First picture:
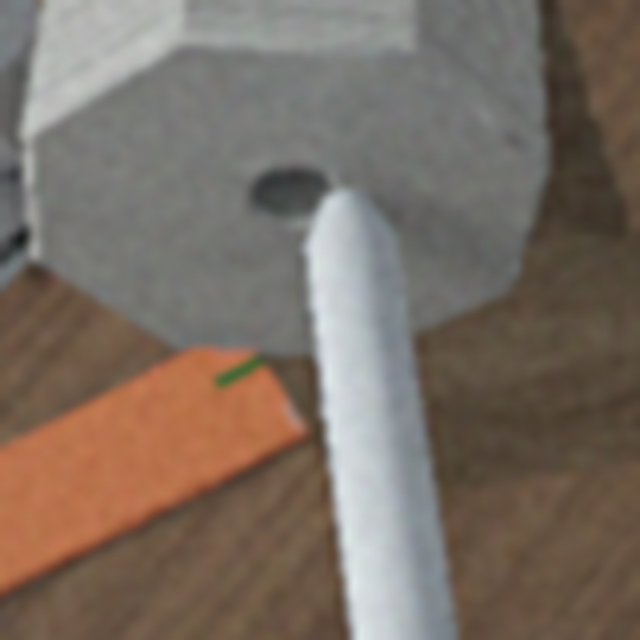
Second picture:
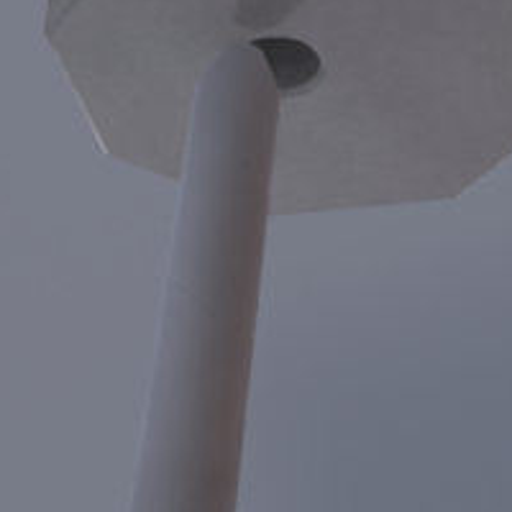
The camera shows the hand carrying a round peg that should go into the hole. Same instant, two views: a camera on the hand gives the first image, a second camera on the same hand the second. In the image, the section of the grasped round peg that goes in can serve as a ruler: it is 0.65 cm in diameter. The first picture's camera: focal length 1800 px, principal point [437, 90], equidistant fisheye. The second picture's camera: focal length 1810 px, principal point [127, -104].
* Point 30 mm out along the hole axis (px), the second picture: [269, 419]
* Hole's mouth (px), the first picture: [293, 198]
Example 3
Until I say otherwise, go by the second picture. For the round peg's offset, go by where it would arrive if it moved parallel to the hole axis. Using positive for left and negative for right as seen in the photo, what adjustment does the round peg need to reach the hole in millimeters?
-2.7 mm
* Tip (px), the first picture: [346, 205]
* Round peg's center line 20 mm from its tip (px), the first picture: [376, 427]
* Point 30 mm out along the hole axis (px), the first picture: [282, 548]
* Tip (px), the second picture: [242, 58]
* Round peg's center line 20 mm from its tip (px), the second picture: [214, 267]
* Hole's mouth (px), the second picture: [277, 68]
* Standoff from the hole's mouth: 1.8 mm
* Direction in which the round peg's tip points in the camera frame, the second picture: [0.14, -0.65, 0.74]
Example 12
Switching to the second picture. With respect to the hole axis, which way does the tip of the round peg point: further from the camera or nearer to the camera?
Further
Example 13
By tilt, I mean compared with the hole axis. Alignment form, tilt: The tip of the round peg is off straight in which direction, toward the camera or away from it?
The tip is off straight by 6° away from the camera.
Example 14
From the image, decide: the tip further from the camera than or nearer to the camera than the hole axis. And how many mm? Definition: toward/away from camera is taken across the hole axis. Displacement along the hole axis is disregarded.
3.4 mm nearer
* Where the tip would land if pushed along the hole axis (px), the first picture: [346, 186]
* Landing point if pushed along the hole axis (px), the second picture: [243, 40]
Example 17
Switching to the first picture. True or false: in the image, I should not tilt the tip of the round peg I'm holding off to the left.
True
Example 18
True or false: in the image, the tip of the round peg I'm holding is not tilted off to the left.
False
